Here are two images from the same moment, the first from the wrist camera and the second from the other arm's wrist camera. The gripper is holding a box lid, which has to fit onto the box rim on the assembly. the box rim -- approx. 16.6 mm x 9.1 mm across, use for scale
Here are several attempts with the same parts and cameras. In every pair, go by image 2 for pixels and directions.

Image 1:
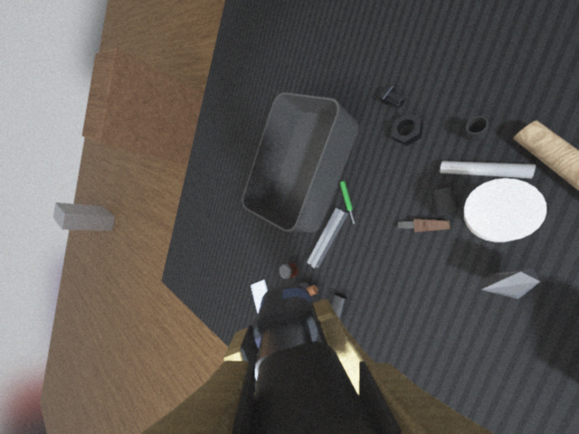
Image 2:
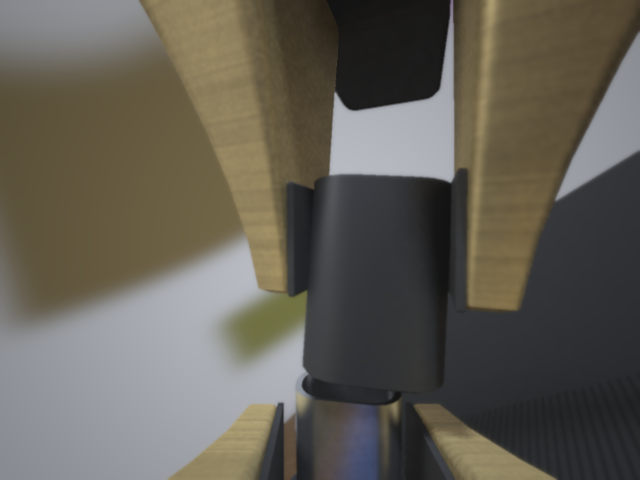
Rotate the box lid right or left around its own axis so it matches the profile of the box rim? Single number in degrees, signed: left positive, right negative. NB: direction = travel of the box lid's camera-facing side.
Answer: 5
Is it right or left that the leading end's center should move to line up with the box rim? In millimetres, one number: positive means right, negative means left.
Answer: -3.5
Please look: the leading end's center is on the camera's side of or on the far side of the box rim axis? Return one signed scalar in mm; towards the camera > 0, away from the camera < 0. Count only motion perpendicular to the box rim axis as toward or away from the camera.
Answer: 0.0
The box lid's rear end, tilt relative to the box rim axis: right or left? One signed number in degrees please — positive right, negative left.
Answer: 3
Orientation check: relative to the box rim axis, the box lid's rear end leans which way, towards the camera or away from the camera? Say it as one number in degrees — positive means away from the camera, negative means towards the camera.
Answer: 5
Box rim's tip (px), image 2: [347, 384]

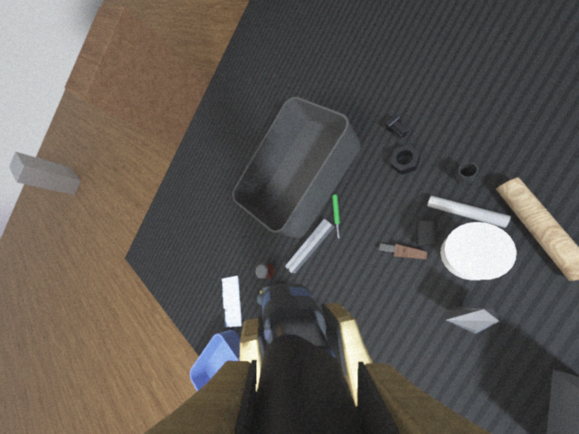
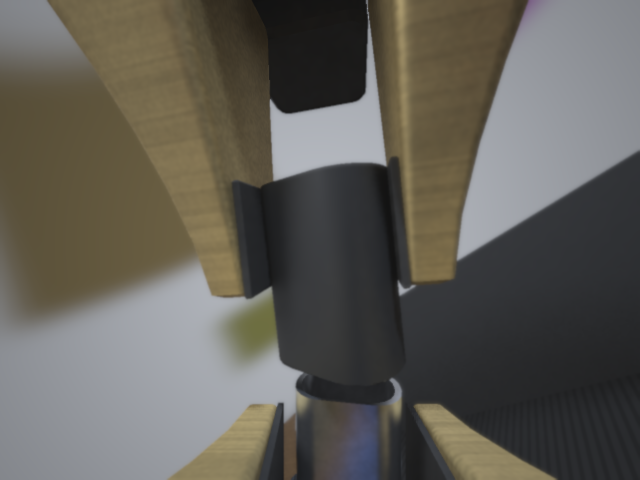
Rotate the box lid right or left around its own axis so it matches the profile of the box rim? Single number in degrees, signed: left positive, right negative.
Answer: -29
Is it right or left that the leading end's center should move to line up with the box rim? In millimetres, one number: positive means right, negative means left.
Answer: 1.3
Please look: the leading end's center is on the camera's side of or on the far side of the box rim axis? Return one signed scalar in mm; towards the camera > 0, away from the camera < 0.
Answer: -1.1
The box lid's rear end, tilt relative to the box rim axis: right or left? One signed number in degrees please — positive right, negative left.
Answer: -6
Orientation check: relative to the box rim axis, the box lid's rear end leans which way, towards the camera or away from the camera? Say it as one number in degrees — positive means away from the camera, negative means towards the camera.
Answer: 0
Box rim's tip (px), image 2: [347, 384]

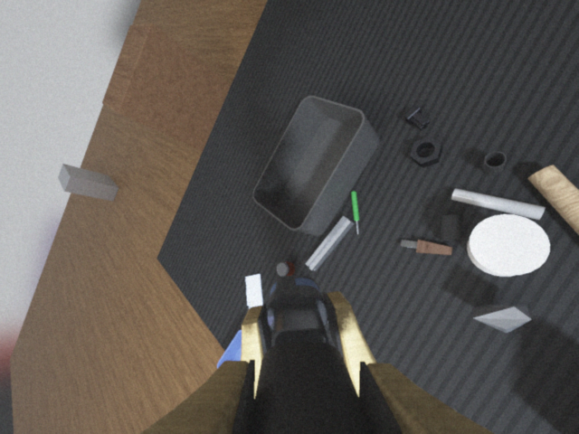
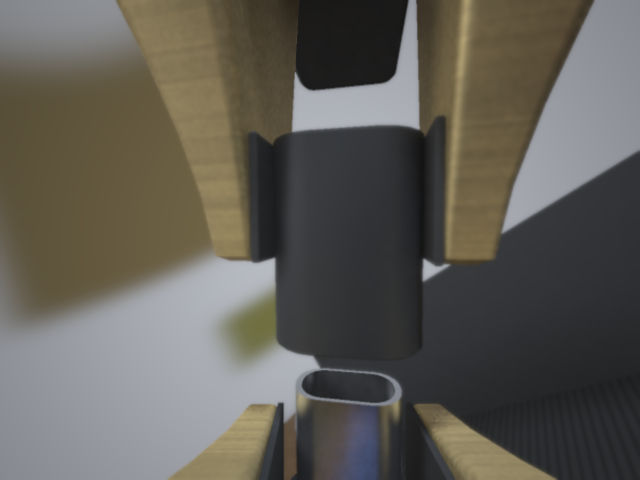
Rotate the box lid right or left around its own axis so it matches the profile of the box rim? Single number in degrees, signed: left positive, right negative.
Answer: 1
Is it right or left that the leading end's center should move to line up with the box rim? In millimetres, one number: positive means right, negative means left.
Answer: 0.0
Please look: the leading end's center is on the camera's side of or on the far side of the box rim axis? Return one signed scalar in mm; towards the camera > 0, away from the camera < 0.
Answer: 1.9
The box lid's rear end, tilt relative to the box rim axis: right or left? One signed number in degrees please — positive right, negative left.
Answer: 0
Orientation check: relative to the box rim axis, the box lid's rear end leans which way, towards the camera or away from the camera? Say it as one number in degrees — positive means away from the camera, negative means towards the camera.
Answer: 0
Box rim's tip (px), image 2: [347, 384]
